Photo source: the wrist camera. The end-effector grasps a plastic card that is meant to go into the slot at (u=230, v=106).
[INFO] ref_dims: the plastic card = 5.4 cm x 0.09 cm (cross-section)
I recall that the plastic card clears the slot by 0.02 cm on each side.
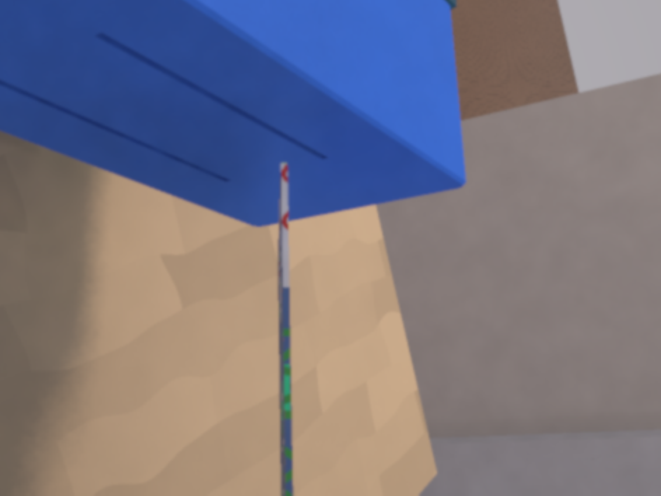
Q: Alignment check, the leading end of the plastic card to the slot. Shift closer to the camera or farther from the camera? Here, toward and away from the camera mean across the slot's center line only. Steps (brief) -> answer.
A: Leading end at (281, 216), slot at (230, 106)
Gap along the axis ≈ 9.7 mm
Pushed straight in, it lands at (281, 162)
Its miss has a component of 55.3 px farther from the camera
Scale that way ≈ 2.29 px/mm
Offset = 55.3 / 2.29 = 24.1 mm
=> closer
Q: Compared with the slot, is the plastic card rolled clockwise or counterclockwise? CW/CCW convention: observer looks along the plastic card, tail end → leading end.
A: clockwise
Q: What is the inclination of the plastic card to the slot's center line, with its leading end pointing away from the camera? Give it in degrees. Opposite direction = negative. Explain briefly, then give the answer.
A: If it were straight, the plastic card would be seen about 74° from end-on
It's seen about 74° from end-on
Its tail end leans 74 - 74 = 0°
=> 0
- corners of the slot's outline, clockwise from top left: (100, 38), (107, 35), (325, 156), (318, 157)
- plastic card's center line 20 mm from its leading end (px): (283, 334)
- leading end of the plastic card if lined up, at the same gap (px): (230, 168)
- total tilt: 0°
